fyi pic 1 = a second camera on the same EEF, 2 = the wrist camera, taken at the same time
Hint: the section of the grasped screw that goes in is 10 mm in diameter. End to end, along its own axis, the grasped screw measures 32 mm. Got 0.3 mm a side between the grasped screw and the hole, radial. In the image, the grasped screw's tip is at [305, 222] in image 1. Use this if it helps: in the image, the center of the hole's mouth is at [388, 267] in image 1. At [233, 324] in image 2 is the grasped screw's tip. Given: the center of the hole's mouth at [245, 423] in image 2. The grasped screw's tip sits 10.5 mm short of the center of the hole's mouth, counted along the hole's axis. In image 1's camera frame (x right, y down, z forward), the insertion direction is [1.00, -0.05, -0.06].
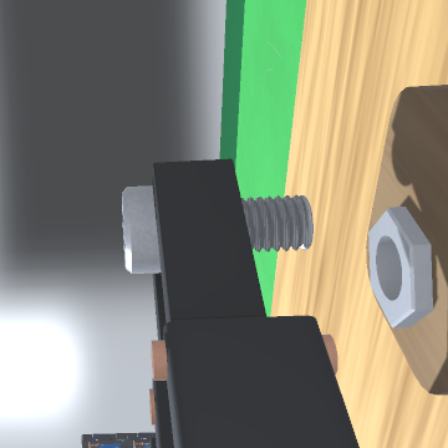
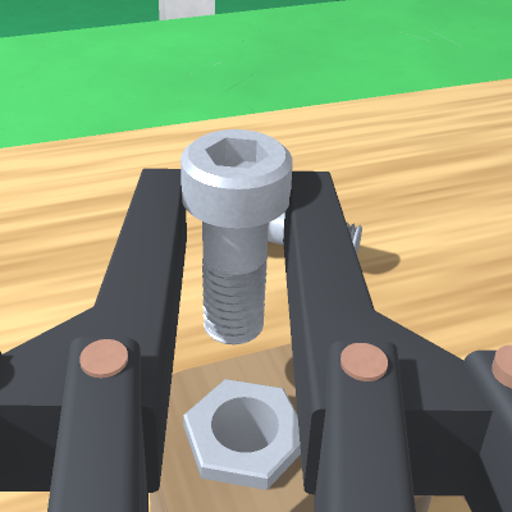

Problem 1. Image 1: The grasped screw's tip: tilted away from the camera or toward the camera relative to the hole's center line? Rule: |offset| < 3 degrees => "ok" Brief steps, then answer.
If it were straight, the grasped screw would be seen about 75° from end-on
It's seen about 75° from end-on
Its tail end leans 75 - 75 = 0°
Answer: ok
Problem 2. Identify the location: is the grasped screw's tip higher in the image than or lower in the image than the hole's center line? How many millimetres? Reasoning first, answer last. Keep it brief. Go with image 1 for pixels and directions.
Tip at [305, 222], hole at [388, 267]
Gap along the axis ≈ 10.5 mm
Pushed straight in, it lands at [367, 219]
Its miss has a component of 49.1 px up in the image
Scale that way ≈ 5.97 px/mm
Offset = 49.1 / 5.97 = 8.2 mm
Answer: 8.2 mm higher
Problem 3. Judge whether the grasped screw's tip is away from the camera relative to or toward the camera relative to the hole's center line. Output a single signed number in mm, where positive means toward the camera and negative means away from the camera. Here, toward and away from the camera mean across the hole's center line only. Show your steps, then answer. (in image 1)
Image 1: tip at [305, 222], hole at [388, 267]
Image 2: tip at [233, 324], hole at [245, 423]
Let g be the gap along the axis, d the offset away from image 1's camera, and s the offset downward in image 1
s ≈ -8.2 mm
In image 1 it looks 12.4 mm out along the axis: 0.93 g + 0.35 d + 0.01 s = 12.4
In image 2 it looks -2.4 mm across the axis (right is positive): -0.87 d - 0.5 s = -2.4
Solving: g = 10.6 mm, d = 7.5 mm
Answer: -7.5
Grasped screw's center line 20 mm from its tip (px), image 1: [191, 227]
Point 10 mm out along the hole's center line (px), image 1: [325, 270]
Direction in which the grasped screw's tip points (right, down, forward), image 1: [1.00, -0.05, -0.06]
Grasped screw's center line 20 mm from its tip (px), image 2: [235, 223]
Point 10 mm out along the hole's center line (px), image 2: [246, 378]
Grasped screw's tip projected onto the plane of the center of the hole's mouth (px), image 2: [232, 370]
